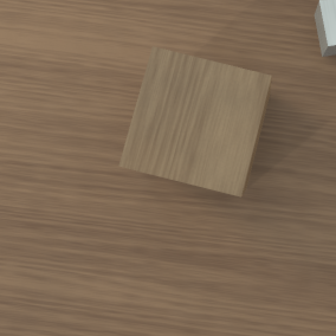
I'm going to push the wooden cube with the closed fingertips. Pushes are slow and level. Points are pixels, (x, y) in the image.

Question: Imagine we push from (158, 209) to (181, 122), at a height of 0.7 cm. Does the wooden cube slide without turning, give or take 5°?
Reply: No.

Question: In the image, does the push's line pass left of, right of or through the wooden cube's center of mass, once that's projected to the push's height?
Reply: Left of it

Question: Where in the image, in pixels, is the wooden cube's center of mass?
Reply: (204, 125)

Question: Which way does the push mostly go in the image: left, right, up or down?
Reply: up
